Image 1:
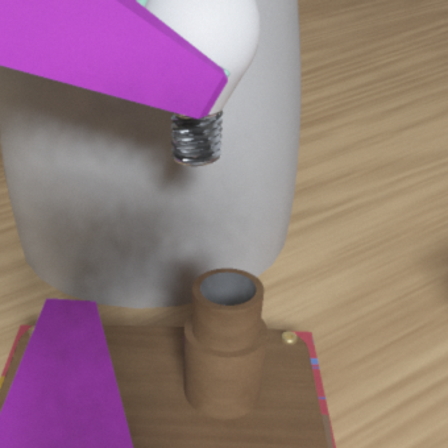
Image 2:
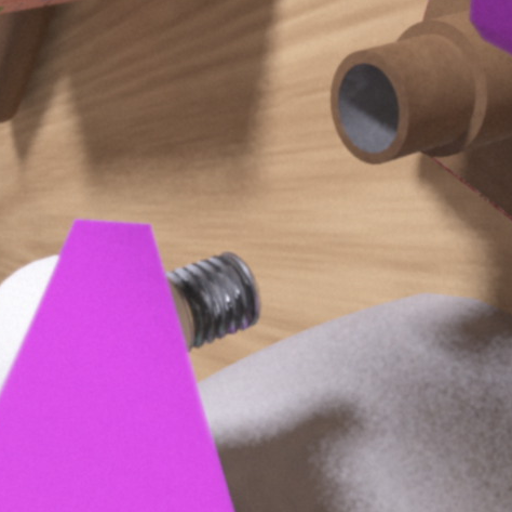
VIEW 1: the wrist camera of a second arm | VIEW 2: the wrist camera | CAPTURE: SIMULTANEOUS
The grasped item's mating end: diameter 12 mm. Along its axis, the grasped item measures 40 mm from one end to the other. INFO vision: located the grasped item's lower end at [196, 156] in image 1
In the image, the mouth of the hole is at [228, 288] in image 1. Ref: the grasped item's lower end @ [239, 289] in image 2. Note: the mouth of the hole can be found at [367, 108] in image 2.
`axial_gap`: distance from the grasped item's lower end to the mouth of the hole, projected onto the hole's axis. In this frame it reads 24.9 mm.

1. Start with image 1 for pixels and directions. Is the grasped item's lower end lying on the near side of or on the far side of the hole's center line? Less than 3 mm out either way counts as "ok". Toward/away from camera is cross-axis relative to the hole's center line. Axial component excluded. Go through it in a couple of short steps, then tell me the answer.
Image 1: leading end at [196, 156], hole at [228, 288]
Image 2: leading end at [239, 289], hole at [367, 108]
Let g be the gap along the axis, d the offset away from image 1's camera, and s the offset to the right in image 1
s ≈ -8.7 mm
In image 1 it looks 31.3 mm out along the axis: 0.8 g + 0.6 d + 0.02 s = 31.3
In image 2 it looks 20.3 mm across the axis (down is positive): 0.75 d - 0.66 s = 20.3
Solving: g = 24.8 mm, d = 19.4 mm
So: far side

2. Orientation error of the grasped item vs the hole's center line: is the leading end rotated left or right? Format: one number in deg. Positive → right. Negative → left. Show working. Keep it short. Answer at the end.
Leading end at [196, 156]
30 mm back along its center line: [198, 19]
If it were straight, that would be at [198, 19]
The difference has a component of 0.0 px right
At about 4.9 px/mm, that's 0.0 / 4.9 = 0.0 mm
Its tail end leans asin(0.0 / 30) = 0° that way
So: 0

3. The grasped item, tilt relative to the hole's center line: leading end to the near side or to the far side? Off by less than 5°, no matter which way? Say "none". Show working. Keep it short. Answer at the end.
Leading end at [196, 156]
30 mm back along its center line: [198, 19]
If it were straight, that would be at [198, 19]
The difference has a component of 0.0 px to the near side
At about 1.21 px/mm, that's 0.0 / 1.21 = 0.0 mm
Its tail end leans asin(0.0 / 30) = 0° that way
So: none
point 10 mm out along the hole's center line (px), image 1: [230, 253]
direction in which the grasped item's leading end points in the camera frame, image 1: [0.09, 0.77, 0.64]
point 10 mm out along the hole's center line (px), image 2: [313, 123]
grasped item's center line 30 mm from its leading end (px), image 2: [51, 357]
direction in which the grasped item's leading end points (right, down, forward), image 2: [0.87, -0.30, 0.39]
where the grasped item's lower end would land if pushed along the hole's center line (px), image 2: [370, 242]
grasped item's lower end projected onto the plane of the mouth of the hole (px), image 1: [194, 243]
